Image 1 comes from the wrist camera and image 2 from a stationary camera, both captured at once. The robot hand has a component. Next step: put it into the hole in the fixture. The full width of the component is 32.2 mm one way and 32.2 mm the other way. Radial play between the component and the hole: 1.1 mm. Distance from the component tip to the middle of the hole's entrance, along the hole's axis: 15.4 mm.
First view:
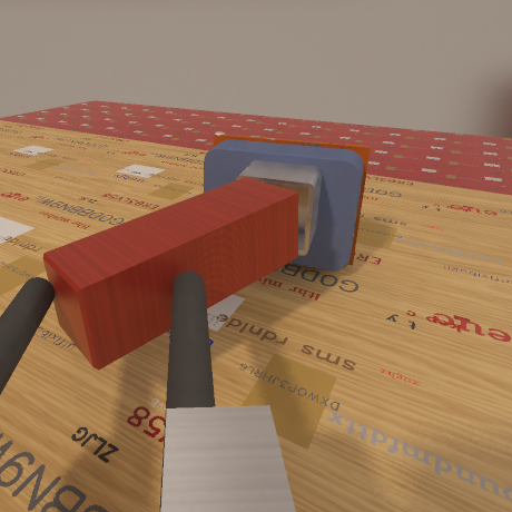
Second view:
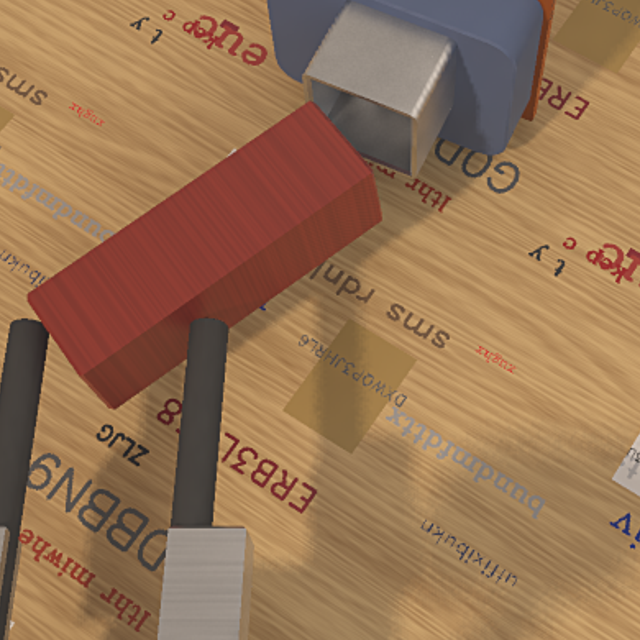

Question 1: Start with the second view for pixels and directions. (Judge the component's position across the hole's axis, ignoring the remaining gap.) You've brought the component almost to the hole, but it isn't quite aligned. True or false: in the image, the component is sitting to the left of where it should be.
False
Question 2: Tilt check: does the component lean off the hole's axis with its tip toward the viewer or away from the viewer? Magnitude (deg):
13.1 degrees toward
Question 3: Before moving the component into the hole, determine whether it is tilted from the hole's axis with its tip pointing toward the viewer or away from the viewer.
toward
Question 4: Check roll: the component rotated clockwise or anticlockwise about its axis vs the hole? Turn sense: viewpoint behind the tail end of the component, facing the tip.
anticlockwise
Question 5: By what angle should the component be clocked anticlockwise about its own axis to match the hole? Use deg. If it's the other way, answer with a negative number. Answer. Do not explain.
-3.1
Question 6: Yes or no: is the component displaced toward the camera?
Yes
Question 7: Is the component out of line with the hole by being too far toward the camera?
Yes
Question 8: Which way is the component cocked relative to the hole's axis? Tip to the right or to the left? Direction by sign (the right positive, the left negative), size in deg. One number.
26.1
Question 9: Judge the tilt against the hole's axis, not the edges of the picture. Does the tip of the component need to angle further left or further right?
Further left
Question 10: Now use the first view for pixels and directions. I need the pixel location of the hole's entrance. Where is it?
(271, 215)
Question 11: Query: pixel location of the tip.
(272, 215)
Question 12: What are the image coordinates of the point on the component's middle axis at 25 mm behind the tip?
(234, 232)
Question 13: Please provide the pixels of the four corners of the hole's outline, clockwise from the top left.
(240, 180), (308, 188), (302, 251), (238, 239)
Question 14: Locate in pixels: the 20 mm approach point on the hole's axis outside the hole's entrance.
(261, 230)
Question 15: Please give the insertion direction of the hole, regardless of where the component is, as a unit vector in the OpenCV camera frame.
[0.42, -0.33, 0.85]
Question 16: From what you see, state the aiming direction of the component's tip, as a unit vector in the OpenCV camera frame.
[0.80, -0.29, 0.53]
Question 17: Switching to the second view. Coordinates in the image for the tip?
(349, 159)
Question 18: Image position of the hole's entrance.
(360, 128)
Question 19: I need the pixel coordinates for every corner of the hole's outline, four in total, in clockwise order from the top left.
(309, 80), (409, 119), (409, 174), (316, 137)
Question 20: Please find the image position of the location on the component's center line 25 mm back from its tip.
(284, 204)
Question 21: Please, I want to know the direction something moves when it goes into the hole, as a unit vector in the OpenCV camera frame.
[0.42, -0.84, 0.35]
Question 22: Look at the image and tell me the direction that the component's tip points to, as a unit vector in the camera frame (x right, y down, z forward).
[0.80, -0.58, 0.15]
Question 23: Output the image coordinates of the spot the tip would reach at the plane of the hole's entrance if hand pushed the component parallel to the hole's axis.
(370, 121)
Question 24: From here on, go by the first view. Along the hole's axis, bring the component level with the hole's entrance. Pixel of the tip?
(279, 204)
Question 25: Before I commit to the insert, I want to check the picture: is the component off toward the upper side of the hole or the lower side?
It's off toward the upper side in the picture.
